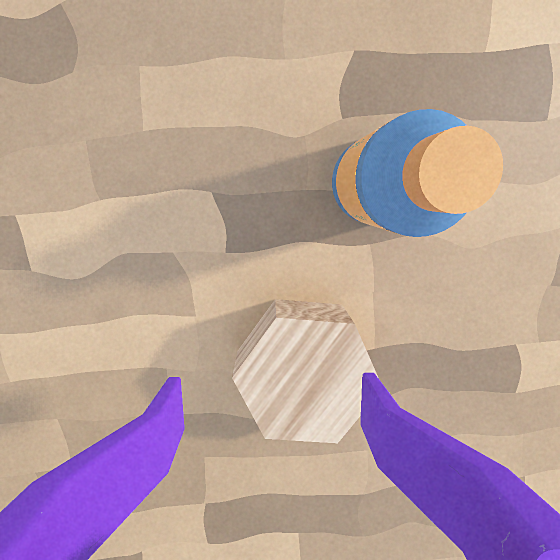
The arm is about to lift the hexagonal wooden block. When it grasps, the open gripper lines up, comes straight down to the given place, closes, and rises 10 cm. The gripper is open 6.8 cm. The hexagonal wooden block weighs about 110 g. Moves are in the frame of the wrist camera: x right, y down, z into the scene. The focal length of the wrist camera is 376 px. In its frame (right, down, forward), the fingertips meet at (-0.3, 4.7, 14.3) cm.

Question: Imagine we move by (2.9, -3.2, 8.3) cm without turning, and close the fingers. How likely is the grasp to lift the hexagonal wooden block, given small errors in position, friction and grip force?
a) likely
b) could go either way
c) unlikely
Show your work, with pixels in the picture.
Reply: Open fingertips: (267, 305) and (380, 303)
Their height above the table: 1.7 cm
Way in: a finger hits the hexagonal wooden block at (266, 334).
Answer: c

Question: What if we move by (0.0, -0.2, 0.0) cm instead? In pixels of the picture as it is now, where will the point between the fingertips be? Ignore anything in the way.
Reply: (272, 396)

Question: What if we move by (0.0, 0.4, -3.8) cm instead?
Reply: (269, 462)

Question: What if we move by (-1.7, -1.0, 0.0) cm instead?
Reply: (226, 376)

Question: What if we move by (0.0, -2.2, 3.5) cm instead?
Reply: (273, 330)
